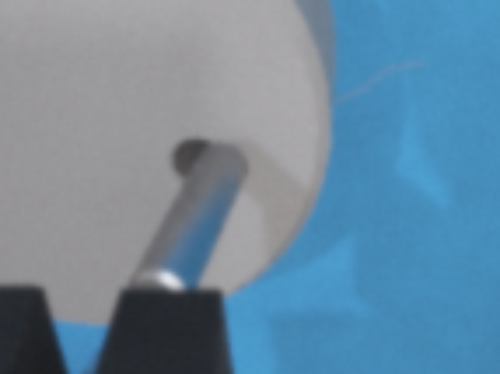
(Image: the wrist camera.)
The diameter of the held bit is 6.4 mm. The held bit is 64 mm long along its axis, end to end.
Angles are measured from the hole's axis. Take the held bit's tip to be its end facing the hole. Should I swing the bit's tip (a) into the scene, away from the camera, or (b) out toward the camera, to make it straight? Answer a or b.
b
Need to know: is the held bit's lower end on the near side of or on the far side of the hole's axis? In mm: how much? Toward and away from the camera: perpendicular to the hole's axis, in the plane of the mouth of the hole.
Near side, 4 mm
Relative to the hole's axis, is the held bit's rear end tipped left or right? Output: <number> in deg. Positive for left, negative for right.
7
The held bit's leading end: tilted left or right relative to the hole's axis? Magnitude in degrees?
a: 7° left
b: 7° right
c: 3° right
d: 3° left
b
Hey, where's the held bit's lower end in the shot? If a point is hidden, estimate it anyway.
[224, 162]
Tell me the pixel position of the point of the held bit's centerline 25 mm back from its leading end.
[166, 279]
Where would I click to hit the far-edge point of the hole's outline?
[192, 186]
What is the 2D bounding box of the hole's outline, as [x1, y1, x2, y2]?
[171, 141, 224, 187]
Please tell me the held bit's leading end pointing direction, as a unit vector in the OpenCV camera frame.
[0.10, -0.51, 0.86]
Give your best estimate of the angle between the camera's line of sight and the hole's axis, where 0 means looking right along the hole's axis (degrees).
35°
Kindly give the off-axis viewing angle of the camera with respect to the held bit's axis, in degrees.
32°
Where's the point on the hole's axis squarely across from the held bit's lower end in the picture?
[194, 179]
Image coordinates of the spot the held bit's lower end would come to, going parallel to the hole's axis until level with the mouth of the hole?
[227, 148]
